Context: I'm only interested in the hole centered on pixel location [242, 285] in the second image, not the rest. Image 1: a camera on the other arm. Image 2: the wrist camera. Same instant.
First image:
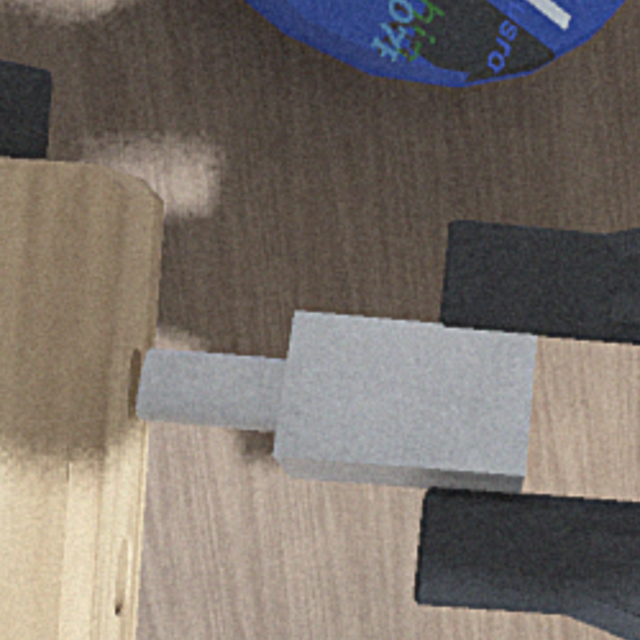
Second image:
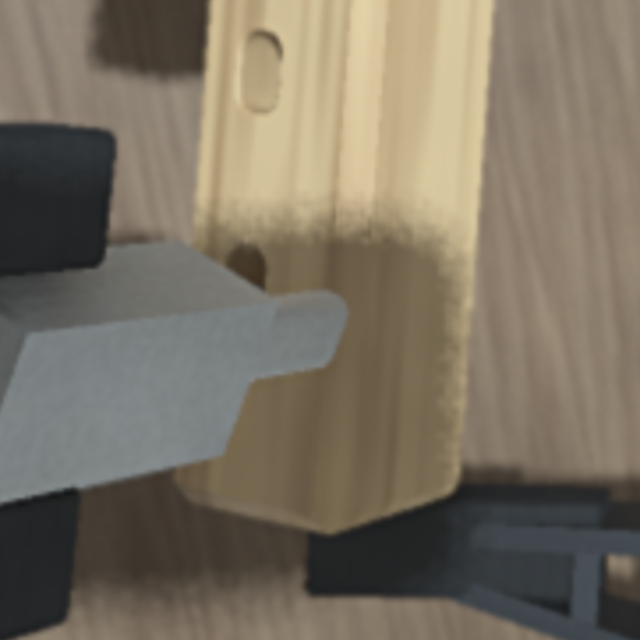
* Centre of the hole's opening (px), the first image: x=136, y=384
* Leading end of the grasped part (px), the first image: x=145, y=384
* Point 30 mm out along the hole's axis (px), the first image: x=439, y=399
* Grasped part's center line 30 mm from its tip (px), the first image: x=484, y=412
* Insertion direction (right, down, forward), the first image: [-0.99, -0.06, -0.12]
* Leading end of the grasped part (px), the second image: x=324, y=328
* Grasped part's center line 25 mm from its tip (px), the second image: x=62, y=367
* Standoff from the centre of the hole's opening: 0.44 cm
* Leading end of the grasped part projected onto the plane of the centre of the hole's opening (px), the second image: x=363, y=321
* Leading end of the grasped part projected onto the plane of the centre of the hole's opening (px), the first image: x=93, y=381
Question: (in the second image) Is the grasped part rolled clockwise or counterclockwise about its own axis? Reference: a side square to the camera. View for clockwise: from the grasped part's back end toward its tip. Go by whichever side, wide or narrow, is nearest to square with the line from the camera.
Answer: Clockwise
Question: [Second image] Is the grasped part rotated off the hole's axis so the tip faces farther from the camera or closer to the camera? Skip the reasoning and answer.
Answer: Farther
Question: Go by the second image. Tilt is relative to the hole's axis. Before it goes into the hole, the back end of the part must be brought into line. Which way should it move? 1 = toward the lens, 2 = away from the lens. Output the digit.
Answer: 2
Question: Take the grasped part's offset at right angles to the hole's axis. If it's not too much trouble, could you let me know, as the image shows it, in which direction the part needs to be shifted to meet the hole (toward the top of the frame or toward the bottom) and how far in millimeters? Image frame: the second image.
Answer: Toward the top of the frame, 4.7 mm
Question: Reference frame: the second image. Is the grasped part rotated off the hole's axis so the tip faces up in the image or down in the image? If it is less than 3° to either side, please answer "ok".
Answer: ok
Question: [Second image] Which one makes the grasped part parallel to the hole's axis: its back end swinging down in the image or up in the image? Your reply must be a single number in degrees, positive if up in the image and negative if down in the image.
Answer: -1
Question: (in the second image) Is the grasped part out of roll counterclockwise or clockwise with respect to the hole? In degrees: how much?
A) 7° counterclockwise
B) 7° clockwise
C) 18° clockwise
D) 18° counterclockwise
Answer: C
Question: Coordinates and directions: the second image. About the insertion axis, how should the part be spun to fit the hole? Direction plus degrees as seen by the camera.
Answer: CCW 18°
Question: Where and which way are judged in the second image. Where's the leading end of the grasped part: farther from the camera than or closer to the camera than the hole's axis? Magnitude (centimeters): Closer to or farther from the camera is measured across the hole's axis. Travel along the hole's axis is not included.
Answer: Closer, 1.34 cm
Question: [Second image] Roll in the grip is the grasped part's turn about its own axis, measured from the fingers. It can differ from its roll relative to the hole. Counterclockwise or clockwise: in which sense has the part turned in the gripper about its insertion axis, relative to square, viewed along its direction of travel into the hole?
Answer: Clockwise
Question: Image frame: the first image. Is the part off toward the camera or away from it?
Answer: toward
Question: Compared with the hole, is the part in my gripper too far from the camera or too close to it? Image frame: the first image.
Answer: It's too close to the camera.
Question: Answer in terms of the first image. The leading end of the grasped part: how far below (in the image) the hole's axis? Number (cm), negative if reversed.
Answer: 0.00
